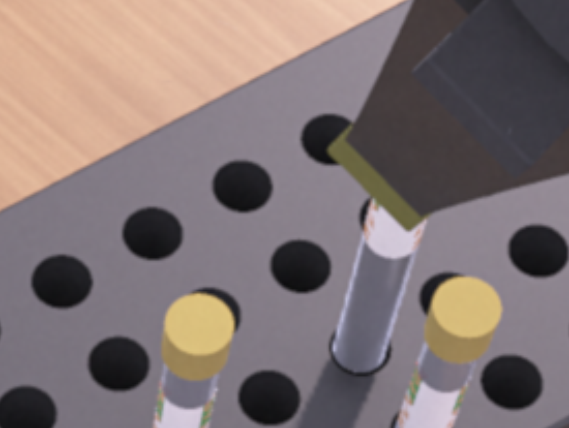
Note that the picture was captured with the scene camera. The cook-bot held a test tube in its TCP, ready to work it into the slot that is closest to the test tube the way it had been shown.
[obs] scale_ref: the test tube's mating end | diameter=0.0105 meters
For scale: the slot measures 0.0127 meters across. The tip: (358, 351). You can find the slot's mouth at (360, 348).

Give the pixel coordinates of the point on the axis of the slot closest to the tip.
(362, 341)
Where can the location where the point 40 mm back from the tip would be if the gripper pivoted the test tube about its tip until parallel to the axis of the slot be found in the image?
(388, 251)
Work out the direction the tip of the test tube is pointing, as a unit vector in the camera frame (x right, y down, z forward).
[0.01, 0.36, 0.93]
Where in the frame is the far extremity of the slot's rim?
(368, 321)
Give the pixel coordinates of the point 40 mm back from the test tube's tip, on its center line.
(387, 250)
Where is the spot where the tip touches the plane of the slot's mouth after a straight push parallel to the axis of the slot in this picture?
(356, 358)
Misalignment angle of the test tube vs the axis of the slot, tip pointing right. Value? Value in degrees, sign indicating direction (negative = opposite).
0
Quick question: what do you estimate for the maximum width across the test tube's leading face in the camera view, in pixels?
47 px
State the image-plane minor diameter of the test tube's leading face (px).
41 px
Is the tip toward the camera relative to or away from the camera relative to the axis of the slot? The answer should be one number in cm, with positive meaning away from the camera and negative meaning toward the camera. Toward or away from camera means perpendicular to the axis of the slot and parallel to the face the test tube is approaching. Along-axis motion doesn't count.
-0.25
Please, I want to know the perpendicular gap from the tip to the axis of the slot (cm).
0.25 cm
